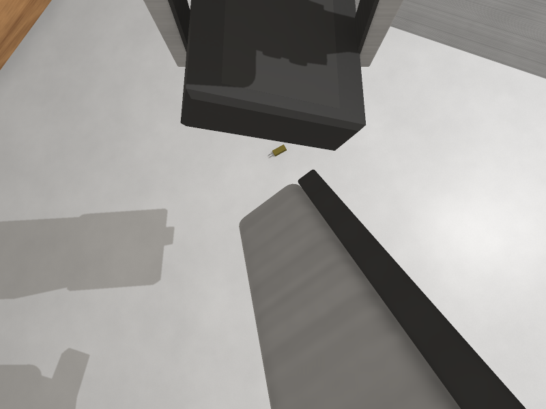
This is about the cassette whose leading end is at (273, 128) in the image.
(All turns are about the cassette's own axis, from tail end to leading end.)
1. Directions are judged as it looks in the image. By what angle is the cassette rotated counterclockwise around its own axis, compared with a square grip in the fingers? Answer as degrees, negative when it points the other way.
-19.7

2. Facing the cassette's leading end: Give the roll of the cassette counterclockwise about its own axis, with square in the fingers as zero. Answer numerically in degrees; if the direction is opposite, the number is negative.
-19.7

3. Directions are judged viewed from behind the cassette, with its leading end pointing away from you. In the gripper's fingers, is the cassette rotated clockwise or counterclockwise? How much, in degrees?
Counterclockwise, 19.7°

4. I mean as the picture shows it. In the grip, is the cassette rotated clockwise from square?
Yes
